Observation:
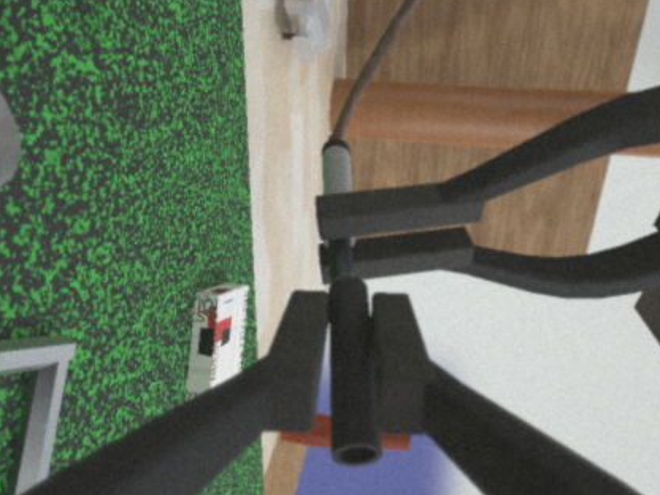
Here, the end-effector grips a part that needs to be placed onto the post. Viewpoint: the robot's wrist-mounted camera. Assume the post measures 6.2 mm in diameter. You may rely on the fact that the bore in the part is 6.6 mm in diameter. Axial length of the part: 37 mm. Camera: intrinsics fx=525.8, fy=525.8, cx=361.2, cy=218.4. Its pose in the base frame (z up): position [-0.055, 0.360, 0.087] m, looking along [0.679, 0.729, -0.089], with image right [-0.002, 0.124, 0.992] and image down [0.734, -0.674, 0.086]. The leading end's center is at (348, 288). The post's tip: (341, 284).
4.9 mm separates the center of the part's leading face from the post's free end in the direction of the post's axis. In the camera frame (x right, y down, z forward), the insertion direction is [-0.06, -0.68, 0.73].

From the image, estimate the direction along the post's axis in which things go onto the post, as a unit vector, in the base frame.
[0.00, 0.98, -0.18]
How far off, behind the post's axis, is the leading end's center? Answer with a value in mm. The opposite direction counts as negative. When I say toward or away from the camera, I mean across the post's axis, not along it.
-4
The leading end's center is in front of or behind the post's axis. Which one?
in front
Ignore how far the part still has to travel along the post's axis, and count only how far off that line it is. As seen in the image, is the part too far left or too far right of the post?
Too far right
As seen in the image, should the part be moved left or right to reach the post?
Left
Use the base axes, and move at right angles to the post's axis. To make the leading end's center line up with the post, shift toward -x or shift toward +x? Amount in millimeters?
4 mm +x
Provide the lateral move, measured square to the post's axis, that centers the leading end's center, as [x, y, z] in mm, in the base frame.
[4.0, -0.3, -1.4]
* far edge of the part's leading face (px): (348, 301)
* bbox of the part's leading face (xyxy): [328, 275, 367, 301]
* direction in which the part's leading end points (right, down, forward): [-0.06, -0.68, 0.73]
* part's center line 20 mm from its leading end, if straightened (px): (352, 367)
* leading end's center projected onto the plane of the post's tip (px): (347, 272)
